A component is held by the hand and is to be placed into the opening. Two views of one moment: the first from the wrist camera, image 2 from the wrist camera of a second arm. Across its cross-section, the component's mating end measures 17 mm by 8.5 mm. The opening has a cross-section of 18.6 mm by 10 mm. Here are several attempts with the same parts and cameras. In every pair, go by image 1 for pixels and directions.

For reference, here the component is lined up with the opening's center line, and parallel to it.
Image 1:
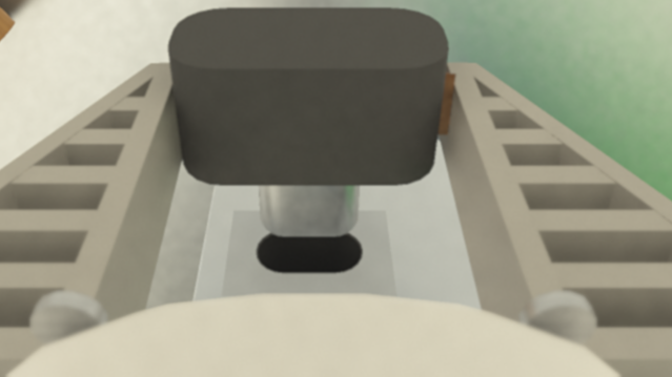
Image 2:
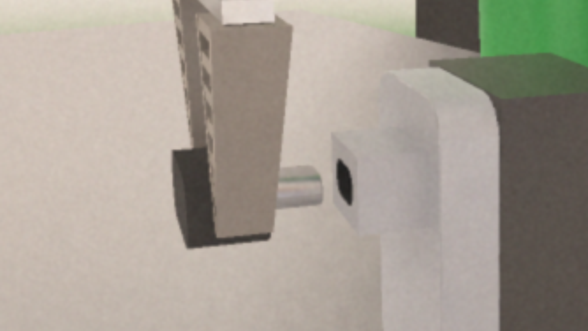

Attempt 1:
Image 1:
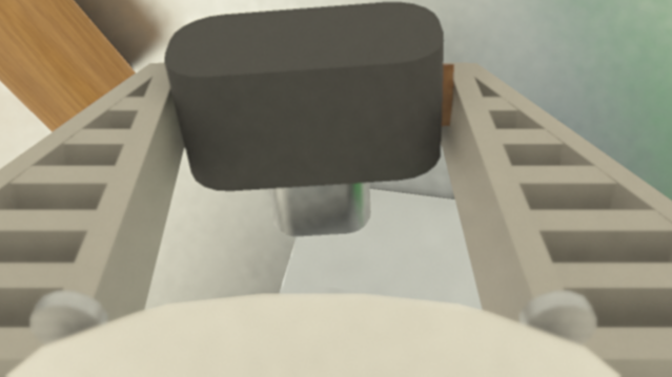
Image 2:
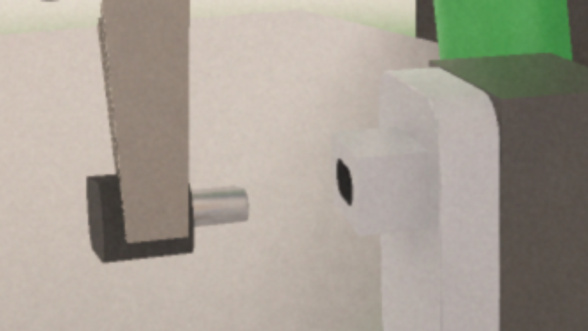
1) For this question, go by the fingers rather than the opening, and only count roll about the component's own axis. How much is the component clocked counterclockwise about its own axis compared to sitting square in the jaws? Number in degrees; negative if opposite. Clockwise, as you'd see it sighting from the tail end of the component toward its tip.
0
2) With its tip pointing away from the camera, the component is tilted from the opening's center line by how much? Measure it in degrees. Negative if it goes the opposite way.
1
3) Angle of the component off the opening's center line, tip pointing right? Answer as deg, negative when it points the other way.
5
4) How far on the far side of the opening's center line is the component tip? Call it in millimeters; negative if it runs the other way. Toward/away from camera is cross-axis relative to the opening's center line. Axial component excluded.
1.5
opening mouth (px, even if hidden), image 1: [366, 335]
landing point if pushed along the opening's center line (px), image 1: [321, 326]

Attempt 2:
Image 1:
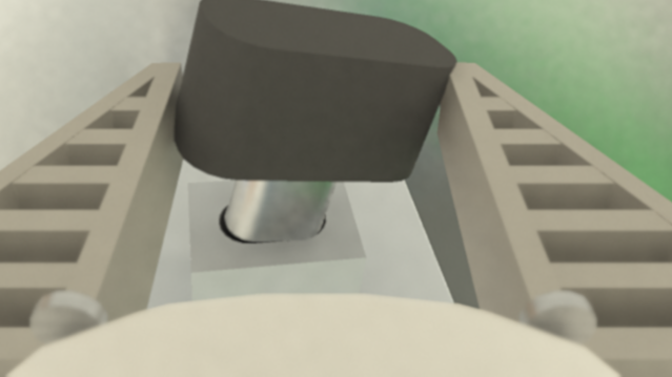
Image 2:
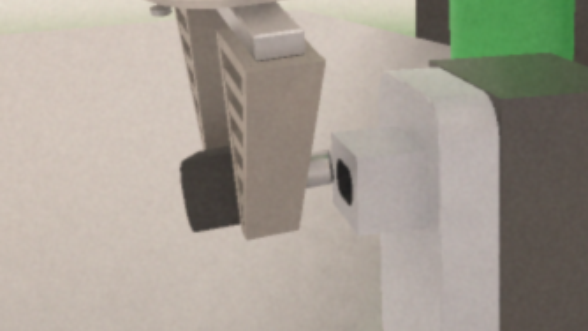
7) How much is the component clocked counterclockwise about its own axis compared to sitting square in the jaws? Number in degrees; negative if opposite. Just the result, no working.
23
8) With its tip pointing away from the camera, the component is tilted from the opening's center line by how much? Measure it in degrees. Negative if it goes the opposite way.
-11
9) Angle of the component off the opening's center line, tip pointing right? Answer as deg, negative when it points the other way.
-11
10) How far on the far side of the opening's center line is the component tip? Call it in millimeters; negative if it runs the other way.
-5.0
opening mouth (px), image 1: [273, 218]
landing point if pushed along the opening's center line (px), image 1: [271, 240]

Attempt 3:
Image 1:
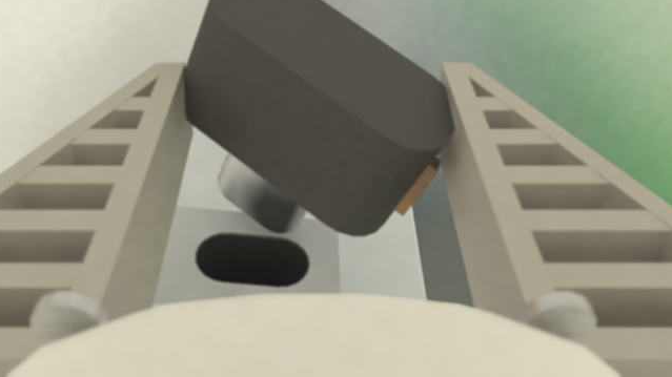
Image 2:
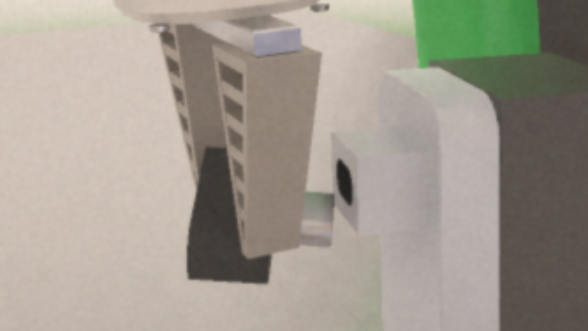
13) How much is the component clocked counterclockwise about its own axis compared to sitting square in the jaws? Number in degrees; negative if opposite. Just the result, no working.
-30
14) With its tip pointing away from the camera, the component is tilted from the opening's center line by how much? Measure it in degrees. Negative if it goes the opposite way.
6
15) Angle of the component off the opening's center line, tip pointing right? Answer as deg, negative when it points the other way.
-14
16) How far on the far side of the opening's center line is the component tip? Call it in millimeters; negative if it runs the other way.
10.3
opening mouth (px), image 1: [252, 258]
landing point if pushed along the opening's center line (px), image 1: [256, 213]

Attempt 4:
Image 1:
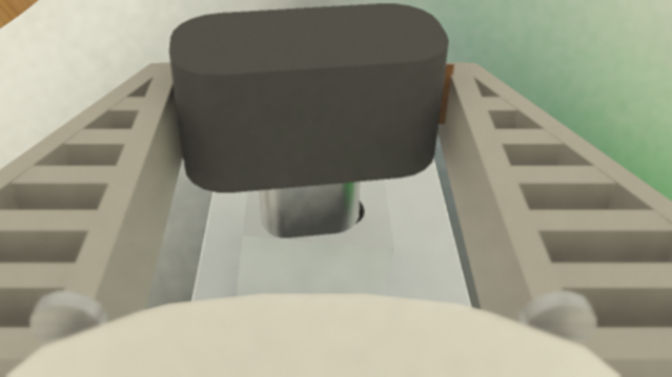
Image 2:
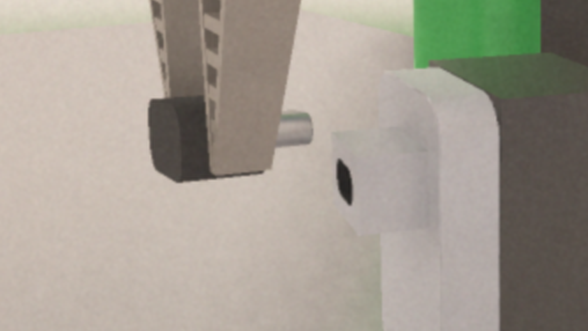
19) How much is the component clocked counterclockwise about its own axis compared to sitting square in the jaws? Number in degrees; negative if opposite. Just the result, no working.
8
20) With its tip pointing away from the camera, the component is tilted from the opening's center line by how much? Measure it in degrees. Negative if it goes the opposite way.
2
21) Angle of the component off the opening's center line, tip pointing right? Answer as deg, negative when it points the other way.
7
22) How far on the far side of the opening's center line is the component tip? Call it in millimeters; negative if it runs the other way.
-17.0
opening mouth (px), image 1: [318, 206]
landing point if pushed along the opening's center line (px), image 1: [302, 265]
